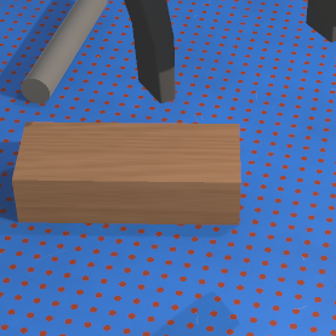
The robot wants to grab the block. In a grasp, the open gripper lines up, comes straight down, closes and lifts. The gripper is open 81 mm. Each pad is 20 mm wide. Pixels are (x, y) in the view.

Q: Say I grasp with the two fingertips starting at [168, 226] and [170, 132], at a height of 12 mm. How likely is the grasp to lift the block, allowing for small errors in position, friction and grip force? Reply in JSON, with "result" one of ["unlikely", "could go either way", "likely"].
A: {"result": "likely"}
